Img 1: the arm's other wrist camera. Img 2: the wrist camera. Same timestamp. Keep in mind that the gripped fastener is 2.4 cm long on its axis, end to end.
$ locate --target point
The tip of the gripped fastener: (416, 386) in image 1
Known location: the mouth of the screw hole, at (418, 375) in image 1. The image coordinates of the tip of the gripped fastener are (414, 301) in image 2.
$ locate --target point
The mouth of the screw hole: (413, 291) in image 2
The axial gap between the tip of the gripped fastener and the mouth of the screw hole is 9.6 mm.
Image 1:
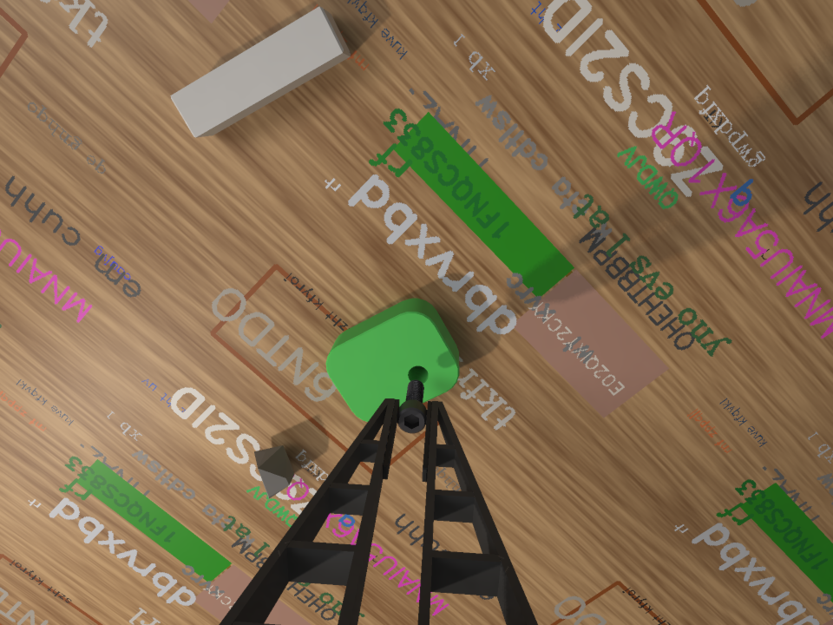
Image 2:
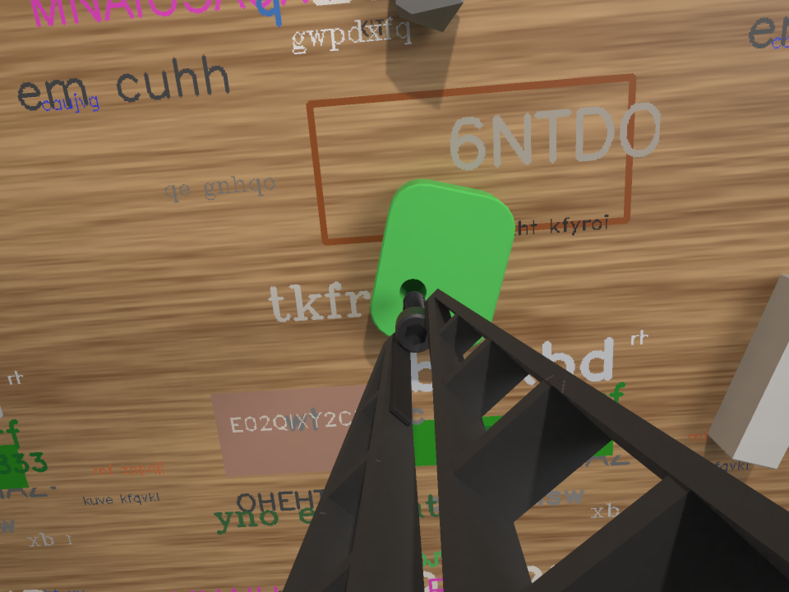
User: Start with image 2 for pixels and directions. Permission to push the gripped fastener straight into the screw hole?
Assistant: Yes. It's lined up and straight, so push it straight in.
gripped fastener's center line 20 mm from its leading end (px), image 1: (412, 414)
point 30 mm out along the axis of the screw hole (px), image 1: (413, 415)
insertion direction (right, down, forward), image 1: [0.06, -0.33, 0.94]
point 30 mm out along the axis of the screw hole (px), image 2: (414, 328)
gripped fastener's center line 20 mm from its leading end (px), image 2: (415, 327)
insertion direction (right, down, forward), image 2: [0.02, -0.29, 0.96]
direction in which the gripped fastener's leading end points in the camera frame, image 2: [0.02, -0.29, 0.96]
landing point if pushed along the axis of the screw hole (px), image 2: (413, 291)
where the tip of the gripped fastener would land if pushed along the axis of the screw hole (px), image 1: (417, 375)
